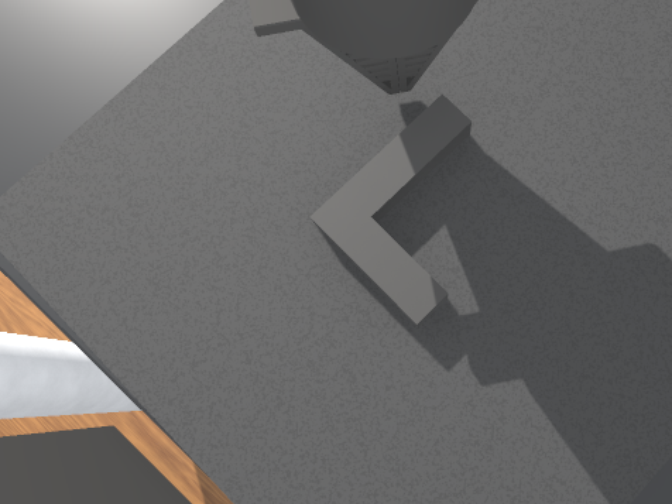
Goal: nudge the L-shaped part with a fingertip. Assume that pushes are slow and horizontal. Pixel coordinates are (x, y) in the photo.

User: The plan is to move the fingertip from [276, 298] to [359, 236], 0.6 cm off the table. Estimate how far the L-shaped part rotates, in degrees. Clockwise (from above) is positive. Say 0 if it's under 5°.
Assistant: 0
